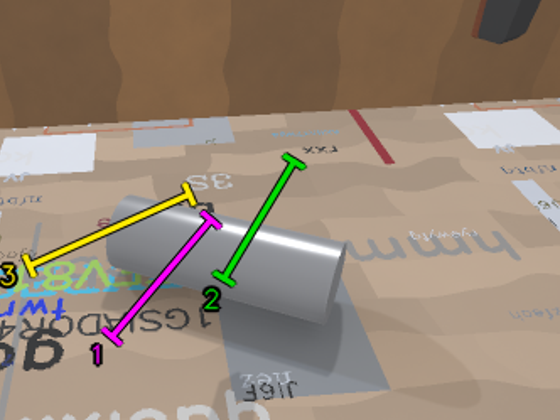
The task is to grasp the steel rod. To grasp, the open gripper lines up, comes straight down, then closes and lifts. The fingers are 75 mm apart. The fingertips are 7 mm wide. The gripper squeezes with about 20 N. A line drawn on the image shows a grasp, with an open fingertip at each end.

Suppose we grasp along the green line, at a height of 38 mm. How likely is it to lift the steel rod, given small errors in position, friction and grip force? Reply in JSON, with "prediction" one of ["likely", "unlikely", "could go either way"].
{"prediction": "unlikely"}
